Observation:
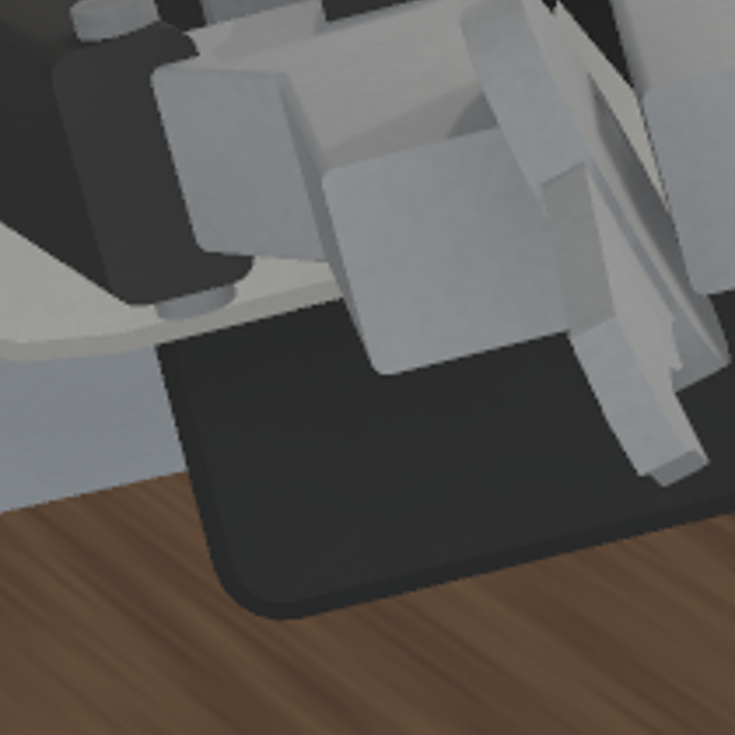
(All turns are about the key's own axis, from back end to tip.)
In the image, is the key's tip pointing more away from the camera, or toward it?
toward
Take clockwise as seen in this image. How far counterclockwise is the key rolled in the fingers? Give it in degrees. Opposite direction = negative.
15
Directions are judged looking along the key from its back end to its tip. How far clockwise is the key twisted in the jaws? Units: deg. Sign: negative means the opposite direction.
15
